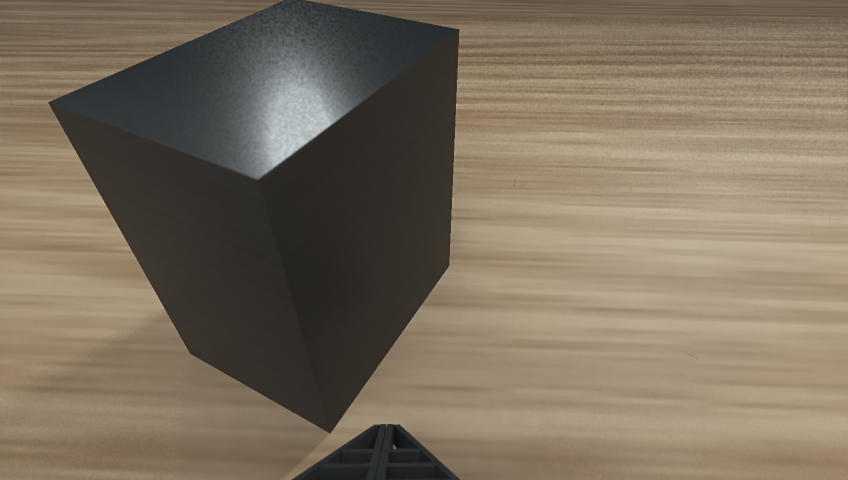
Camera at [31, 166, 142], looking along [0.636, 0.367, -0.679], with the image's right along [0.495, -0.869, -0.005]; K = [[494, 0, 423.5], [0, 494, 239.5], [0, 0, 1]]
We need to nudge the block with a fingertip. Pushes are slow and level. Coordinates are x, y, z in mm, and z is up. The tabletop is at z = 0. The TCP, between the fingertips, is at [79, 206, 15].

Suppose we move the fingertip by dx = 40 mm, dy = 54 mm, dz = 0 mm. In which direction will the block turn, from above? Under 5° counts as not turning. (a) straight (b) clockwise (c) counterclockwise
b
